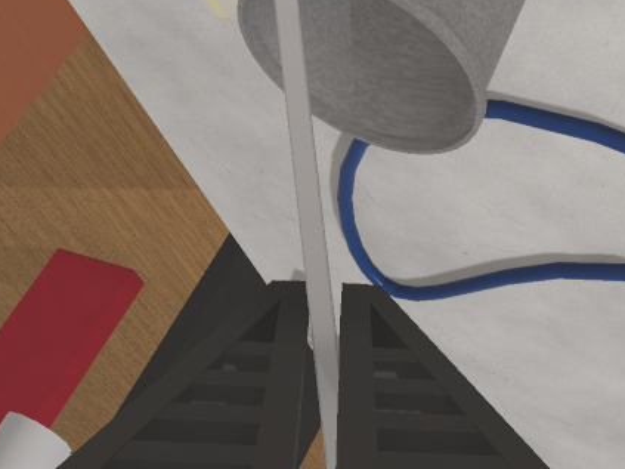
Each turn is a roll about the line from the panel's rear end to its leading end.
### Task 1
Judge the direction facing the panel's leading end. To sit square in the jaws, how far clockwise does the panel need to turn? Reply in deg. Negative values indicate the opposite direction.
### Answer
-10
